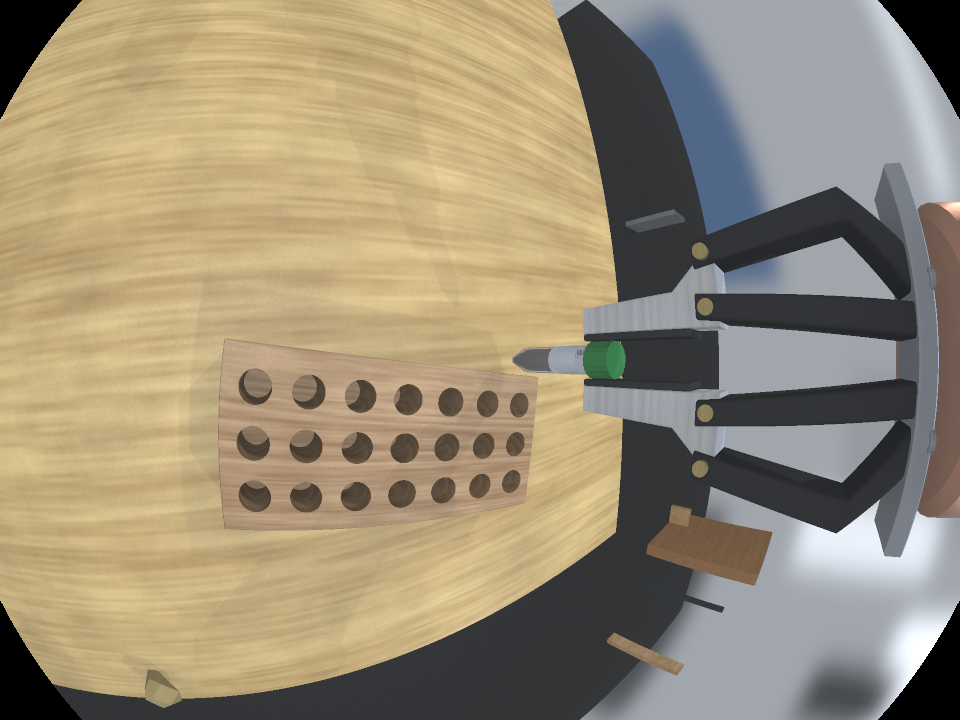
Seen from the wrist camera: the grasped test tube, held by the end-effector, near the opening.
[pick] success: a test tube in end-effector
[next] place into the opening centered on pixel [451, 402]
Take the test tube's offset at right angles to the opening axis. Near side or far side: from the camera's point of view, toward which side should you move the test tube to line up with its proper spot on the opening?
Near side
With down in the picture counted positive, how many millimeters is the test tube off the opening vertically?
-19.6 mm
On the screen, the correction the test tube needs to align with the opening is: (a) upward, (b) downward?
(b) downward
